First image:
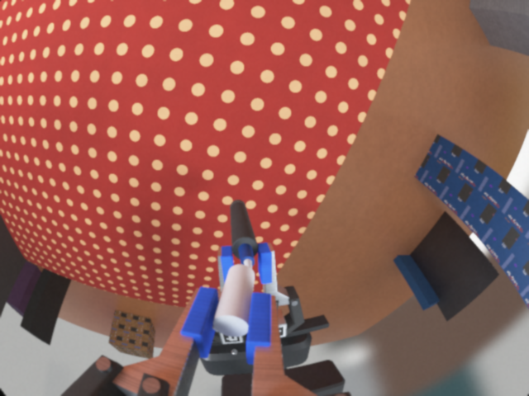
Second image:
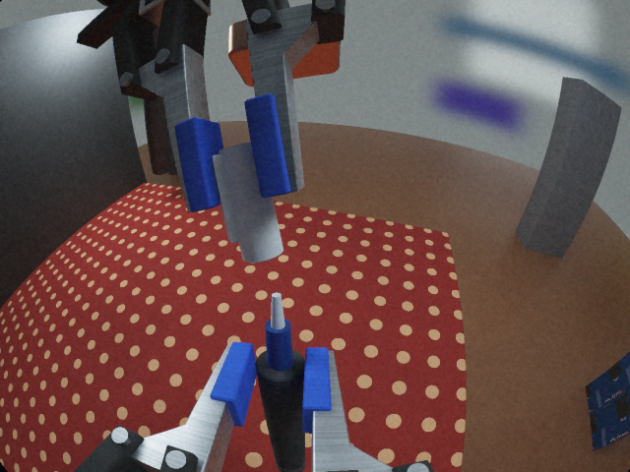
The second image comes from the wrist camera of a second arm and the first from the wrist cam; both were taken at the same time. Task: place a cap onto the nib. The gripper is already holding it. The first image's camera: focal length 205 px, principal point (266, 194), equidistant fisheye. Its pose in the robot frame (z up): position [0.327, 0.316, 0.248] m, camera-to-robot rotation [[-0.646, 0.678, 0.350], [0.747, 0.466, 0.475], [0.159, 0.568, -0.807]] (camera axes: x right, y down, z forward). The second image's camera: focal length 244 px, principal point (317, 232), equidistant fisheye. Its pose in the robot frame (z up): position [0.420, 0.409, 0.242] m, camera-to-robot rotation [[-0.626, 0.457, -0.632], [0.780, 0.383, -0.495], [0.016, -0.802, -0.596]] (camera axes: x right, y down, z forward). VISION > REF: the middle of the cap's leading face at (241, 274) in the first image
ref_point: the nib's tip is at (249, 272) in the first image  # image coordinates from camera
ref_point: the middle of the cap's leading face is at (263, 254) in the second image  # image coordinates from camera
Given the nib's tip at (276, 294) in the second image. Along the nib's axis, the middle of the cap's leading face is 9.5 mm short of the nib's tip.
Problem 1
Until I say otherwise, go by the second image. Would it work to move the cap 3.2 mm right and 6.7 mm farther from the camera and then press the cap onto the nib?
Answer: Not yet. That move goes the wrong way. Tilt the cap's rear end 11 degrees right, pivoting on its leading end. Shift the cap 3.2 mm right and 6.7 mm closer to the camera. Then guide it straight on.

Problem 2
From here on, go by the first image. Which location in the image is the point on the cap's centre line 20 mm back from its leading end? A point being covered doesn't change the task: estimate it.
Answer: (235, 305)

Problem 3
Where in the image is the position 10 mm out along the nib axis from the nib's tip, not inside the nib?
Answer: (252, 284)

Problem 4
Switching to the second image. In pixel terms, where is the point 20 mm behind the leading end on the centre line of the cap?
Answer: (247, 185)

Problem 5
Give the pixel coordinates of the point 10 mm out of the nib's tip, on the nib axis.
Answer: (275, 261)

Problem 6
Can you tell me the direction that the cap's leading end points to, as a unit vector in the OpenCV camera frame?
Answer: [0.16, 0.95, 0.27]

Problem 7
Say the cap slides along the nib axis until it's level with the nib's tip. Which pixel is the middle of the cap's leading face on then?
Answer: (264, 284)

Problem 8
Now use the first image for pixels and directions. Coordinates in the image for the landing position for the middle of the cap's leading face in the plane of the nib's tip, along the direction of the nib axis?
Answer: (240, 263)

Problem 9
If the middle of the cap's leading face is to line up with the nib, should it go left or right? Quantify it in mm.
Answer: 4.1 mm right

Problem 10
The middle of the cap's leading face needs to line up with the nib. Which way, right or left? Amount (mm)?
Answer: 4.1 mm right
